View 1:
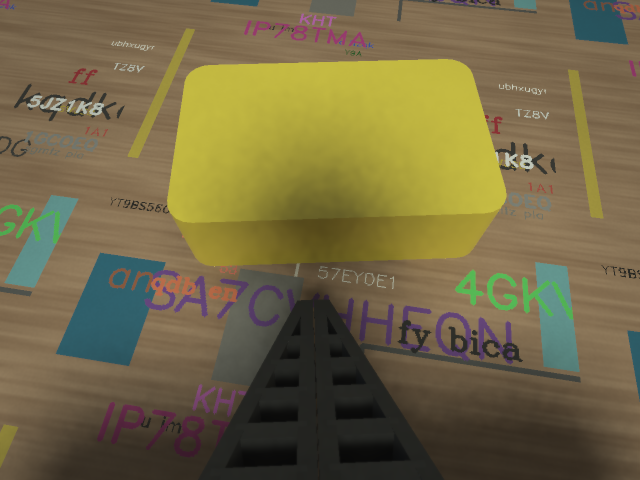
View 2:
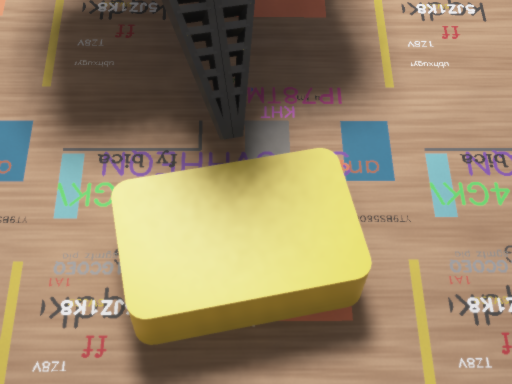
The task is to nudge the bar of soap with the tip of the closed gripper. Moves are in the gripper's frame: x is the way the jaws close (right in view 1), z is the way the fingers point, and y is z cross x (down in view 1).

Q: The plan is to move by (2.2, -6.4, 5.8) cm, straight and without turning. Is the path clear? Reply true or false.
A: false

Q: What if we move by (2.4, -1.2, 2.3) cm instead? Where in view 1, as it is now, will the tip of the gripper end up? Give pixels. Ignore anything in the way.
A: (392, 242)

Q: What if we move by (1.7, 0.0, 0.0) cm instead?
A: (380, 324)

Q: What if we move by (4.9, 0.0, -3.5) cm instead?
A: (577, 432)

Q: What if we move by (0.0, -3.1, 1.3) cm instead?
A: (310, 195)
